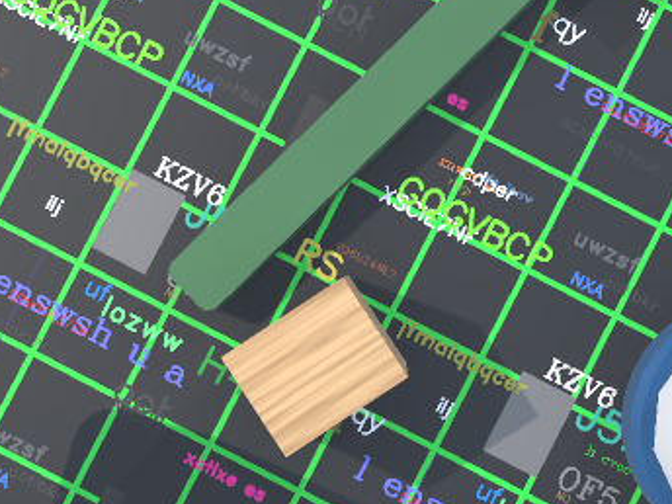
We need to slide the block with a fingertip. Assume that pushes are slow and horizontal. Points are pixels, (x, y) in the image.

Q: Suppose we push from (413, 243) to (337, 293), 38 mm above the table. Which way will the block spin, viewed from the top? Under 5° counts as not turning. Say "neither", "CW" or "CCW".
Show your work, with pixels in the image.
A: In the image, it goes mostly left.
The center of mass is at (319, 360).
The push's line passes above the center of mass.
Pushing left, above the center of mass, turns it counterclockwise.
Answer: CCW
